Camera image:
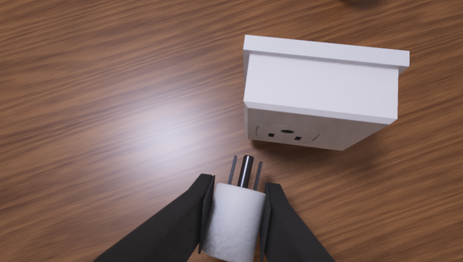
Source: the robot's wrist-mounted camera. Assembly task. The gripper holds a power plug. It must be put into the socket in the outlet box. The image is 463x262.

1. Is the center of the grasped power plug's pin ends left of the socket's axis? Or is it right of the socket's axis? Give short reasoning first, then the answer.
Tip at (248, 157), socket at (285, 134)
Gap along the axis ≈ 12.1 mm
Pushed straight in, it lands at (251, 133)
Its miss has a component of 33.9 px left
Scale that way ≈ 2.11 px/mm
Offset = 33.9 / 2.11 = 16.1 mm
So: Left
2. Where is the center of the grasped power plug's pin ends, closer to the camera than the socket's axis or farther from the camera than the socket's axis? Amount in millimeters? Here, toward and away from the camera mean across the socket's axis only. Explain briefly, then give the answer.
Tip at (248, 157), socket at (285, 134)
Gap along the axis ≈ 12.1 mm
Pushed straight in, it lands at (251, 133)
Its miss has a component of 2.9 px farther from the camera
Scale that way ≈ 0.48 px/mm
Offset = 2.9 / 0.48 = 6.0 mm
So: Farther, 6.0 mm
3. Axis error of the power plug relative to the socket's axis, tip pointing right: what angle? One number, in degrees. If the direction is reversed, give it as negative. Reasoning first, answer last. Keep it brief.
Tip at (248, 157)
30 mm back along its center line: (234, 220)
If it were straight, that would be at (240, 222)
The difference has a component of 6.1 px left
At about 2.18 px/mm, that's 6.1 / 2.18 = 2.8 mm
Its rear end leans asin(2.8 / 30) = 5° that way, so its tip points right
So: 5
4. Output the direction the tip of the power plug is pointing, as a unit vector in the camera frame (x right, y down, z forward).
[0.23, -0.95, 0.21]
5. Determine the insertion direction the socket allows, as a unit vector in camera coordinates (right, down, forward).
[0.14, -0.97, 0.22]
